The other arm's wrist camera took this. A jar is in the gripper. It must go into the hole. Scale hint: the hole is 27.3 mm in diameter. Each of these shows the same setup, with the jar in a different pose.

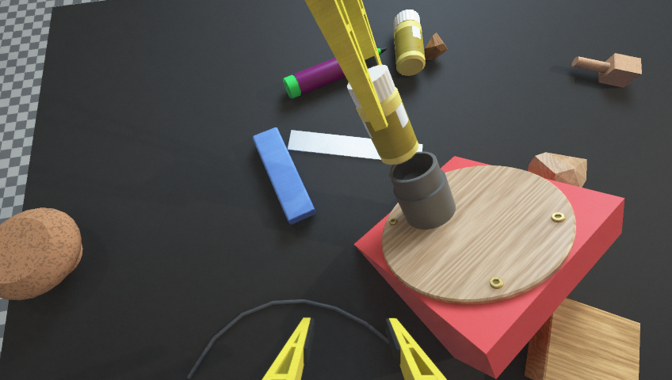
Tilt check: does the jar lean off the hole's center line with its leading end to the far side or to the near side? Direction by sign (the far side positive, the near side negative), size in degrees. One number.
+2
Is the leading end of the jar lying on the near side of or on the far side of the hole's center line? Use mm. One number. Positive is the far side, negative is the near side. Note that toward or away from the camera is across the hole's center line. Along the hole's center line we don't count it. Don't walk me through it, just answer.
+8
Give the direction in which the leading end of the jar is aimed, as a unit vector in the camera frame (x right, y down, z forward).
[0.45, 0.69, 0.56]
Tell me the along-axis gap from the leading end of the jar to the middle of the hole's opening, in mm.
7 mm

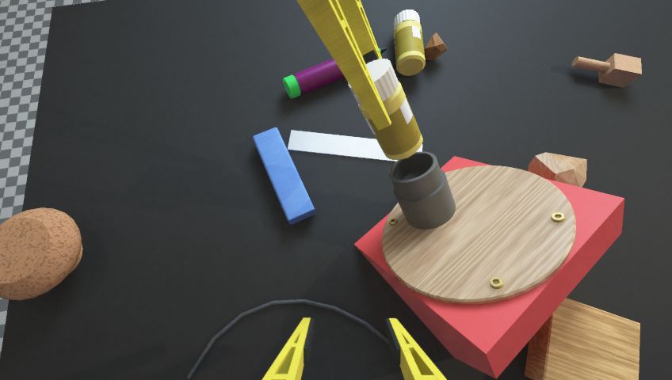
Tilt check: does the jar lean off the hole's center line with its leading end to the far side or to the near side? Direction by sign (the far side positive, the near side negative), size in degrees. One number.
+9
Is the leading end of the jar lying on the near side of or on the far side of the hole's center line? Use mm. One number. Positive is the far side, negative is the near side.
+7
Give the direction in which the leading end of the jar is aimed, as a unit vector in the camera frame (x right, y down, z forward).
[0.47, 0.61, 0.64]
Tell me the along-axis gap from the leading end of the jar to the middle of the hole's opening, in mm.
11 mm

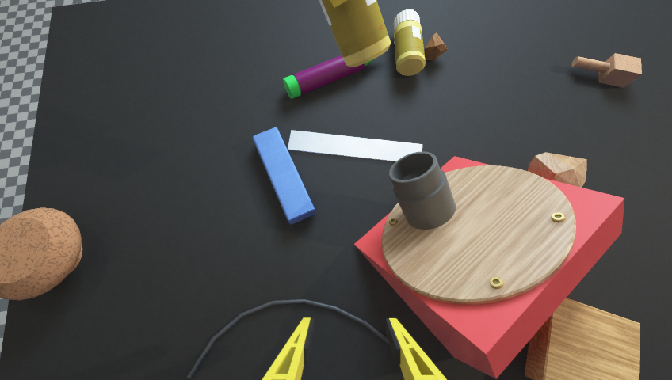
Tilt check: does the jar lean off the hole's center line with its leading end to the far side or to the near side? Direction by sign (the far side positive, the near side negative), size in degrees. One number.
-5
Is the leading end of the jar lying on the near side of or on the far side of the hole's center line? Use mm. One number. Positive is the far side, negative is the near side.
+6
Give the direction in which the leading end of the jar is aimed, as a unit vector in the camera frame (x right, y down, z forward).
[0.42, 0.78, 0.47]
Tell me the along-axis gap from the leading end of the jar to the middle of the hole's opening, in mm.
70 mm

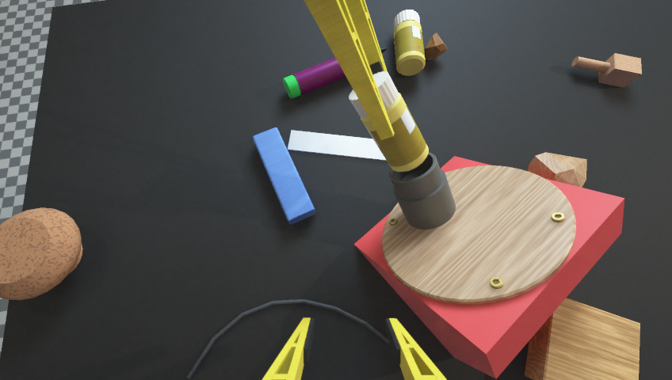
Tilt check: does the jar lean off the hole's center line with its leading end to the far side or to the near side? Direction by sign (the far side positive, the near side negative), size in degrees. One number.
+2
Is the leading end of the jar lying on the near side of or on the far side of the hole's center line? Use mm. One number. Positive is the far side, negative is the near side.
0
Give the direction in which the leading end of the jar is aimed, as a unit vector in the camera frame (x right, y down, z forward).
[0.54, 0.66, 0.52]
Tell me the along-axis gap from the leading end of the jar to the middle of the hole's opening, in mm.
5 mm

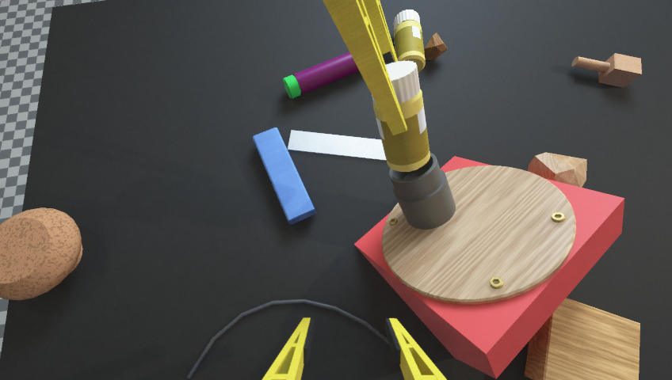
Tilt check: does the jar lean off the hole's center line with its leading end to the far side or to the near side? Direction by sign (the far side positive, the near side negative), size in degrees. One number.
+4
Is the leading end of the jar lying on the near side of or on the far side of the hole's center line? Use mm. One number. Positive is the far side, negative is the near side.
-8
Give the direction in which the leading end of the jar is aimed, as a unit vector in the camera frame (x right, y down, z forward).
[0.29, 0.73, 0.62]
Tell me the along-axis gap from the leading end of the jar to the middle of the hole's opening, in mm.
10 mm

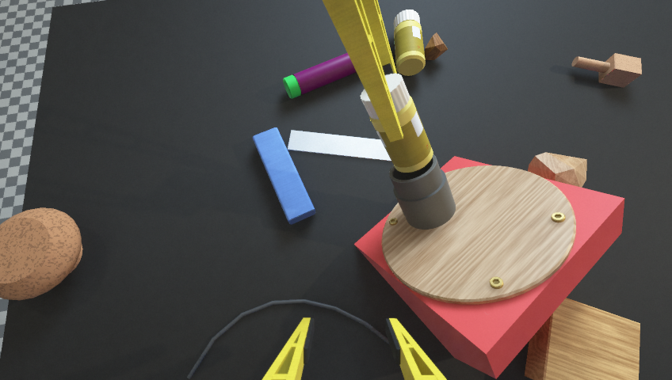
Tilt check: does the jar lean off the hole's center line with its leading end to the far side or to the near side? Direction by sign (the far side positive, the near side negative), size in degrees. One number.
+5
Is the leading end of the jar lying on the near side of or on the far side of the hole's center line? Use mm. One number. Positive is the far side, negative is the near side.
+3
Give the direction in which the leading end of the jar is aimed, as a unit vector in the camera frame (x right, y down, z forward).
[0.48, 0.65, 0.59]
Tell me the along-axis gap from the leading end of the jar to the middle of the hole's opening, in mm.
1 mm

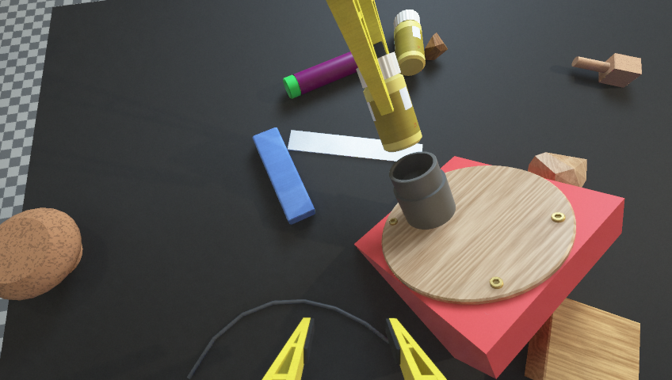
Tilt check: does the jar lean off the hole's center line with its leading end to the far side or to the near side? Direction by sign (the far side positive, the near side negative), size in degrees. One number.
-16
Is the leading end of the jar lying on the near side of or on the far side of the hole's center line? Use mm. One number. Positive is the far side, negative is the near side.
+11
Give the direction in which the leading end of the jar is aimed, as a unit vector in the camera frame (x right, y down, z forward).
[0.38, 0.88, 0.30]
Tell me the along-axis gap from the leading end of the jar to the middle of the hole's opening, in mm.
10 mm

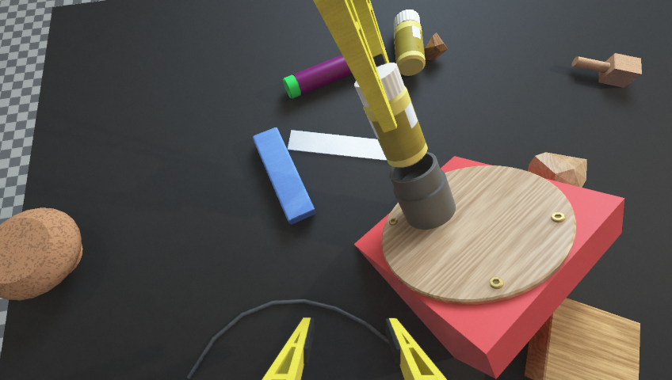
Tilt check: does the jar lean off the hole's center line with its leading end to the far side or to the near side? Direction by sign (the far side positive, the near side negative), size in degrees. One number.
0
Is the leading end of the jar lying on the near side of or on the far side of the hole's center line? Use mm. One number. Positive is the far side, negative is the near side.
0
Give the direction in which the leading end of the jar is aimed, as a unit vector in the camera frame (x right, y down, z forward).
[0.44, 0.72, 0.53]
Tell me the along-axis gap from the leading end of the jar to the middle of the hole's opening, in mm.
8 mm
